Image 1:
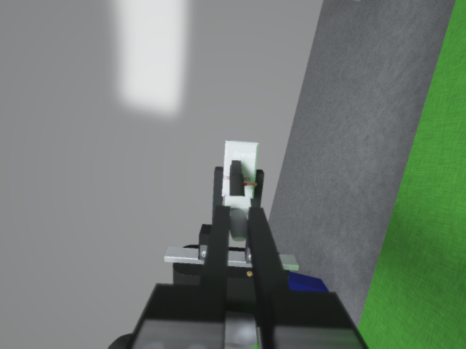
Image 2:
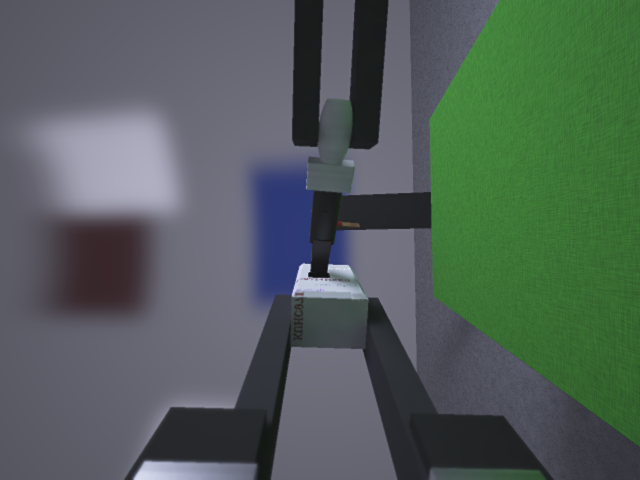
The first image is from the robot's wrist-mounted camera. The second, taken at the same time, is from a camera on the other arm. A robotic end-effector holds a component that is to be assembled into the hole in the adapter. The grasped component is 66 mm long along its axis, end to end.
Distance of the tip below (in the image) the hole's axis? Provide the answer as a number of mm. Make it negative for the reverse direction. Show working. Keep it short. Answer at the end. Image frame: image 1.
Tip at x=235, y=163, hole at x=235, y=170
Gap along the axis ≈ 1.9 mm
Pushed straight in, it lands at x=235, y=163
Its miss has a component of 6.9 px toward the top of the picture
Scale that way ≈ 1.24 px/mm
Offset = 6.9 / 1.24 = 5.6 mm
Answer: -5.6
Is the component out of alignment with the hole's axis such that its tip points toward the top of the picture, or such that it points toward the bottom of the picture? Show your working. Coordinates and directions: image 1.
Tip at x=235, y=163
50 mm back along its center line: x=238, y=214
If it were straight, that would be at x=237, y=178
The difference has a component of 39.6 px toward the bottom of the picture
At about 1.68 px/mm, that's 39.6 / 1.68 = 23.6 mm
Its rear end leans asin(23.6 / 50) = 28° that way, so its tip points toward the top of the picture
Answer: up
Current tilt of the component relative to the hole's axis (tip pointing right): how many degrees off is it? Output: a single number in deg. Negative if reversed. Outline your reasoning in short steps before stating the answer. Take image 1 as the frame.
Tip at x=235, y=163
50 mm back along its center line: x=238, y=214
If it were straight, that would be at x=237, y=178
The difference has a component of 1.5 px right
At about 1.76 px/mm, that's 1.5 / 1.76 = 0.9 mm
Its rear end leans asin(0.9 / 50) = 1° that way, so its tip points left
Answer: -1
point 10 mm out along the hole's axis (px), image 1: x=235, y=172
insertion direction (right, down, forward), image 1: [0.00, -0.21, 0.98]
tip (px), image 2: x=318, y=267
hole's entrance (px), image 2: x=318, y=275
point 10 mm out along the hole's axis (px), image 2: x=319, y=251
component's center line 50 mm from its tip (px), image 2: x=332, y=154
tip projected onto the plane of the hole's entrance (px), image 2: x=318, y=271
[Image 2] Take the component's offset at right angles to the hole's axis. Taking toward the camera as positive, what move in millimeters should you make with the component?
5.6 mm
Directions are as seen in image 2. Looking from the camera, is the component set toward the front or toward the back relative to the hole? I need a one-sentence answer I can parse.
It is set toward the back.
